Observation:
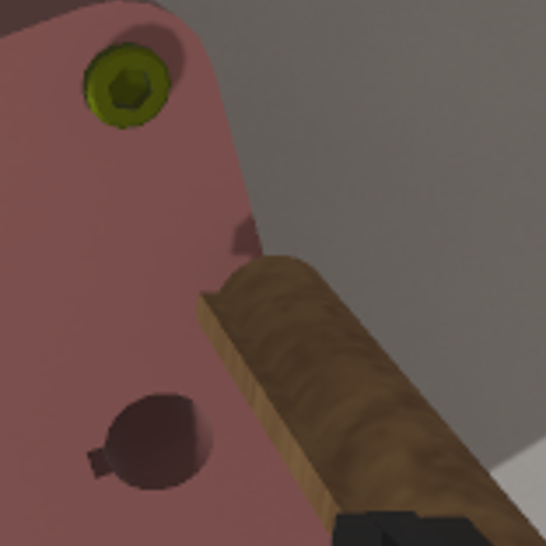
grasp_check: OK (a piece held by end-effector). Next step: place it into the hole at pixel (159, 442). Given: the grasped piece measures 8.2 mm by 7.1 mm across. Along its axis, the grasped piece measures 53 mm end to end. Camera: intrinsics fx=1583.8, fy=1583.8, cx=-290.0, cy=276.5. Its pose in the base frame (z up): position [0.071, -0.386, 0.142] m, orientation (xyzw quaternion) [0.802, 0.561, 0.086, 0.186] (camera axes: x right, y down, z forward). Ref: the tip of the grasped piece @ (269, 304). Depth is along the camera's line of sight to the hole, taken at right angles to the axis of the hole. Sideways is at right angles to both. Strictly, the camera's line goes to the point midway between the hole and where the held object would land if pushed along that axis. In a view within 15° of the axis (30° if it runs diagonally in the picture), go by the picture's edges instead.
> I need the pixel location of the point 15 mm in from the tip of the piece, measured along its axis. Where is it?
(351, 414)
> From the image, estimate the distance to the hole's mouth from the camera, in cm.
11.3 cm
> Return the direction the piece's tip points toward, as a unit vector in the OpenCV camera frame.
[0.03, -0.38, 0.92]
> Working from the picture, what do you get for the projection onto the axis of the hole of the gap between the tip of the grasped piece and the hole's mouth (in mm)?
3.3
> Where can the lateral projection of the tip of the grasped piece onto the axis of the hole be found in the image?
(173, 465)
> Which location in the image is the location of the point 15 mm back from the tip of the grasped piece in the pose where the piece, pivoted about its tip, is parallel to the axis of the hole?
(364, 408)
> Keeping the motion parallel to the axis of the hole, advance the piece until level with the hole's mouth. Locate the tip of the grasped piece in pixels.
(252, 285)
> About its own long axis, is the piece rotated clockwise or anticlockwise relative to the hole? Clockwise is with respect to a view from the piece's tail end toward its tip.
Clockwise
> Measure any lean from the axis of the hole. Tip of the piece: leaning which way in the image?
Right
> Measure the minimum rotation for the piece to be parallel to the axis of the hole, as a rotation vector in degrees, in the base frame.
[-3, 0, 0]
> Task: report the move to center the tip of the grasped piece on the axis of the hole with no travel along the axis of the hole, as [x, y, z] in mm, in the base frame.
[9.0, -8.7, 0.8]
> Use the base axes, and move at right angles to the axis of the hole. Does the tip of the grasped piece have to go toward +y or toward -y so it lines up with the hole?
-y
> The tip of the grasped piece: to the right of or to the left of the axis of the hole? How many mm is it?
11.0 mm right
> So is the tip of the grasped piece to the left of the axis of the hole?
No
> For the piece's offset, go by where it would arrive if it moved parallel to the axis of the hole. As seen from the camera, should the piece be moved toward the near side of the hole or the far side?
far
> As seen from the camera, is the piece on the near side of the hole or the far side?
near
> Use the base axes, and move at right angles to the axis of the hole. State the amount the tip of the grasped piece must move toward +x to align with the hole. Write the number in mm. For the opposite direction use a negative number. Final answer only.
9.0
